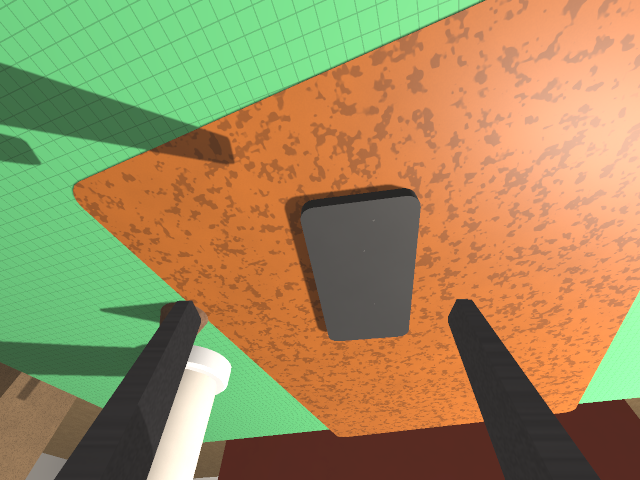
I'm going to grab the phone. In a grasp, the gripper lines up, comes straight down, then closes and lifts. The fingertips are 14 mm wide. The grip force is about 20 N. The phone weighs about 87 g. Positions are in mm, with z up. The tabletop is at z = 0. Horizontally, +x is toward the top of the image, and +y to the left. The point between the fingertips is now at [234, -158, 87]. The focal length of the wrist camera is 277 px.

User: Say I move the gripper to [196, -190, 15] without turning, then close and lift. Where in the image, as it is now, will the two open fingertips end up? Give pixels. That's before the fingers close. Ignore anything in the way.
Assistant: [296, 255] and [443, 254]

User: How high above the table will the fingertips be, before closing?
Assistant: 15 mm

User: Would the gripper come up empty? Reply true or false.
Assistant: true

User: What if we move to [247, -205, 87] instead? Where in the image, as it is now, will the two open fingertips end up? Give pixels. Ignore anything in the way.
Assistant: [317, 289] and [595, 288]

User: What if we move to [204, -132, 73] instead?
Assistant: [171, 323] and [370, 322]
